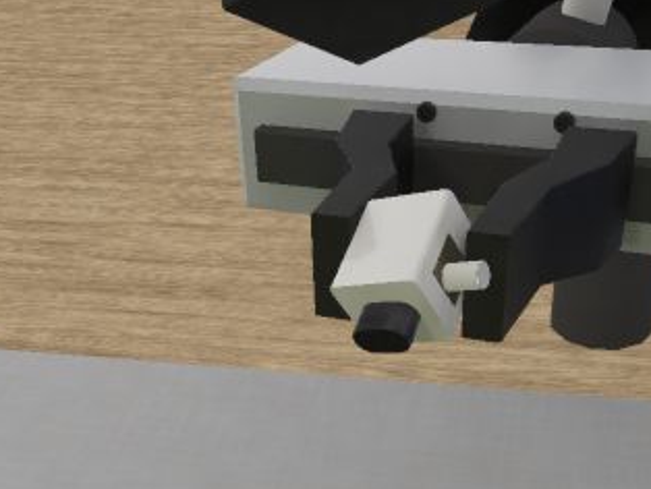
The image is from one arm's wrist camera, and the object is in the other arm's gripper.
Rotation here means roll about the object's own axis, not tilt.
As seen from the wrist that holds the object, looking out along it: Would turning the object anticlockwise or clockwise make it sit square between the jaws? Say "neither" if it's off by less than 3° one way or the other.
anticlockwise

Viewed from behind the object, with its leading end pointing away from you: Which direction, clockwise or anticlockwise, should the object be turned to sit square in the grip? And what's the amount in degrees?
19° anticlockwise

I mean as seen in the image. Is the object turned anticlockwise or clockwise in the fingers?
anticlockwise
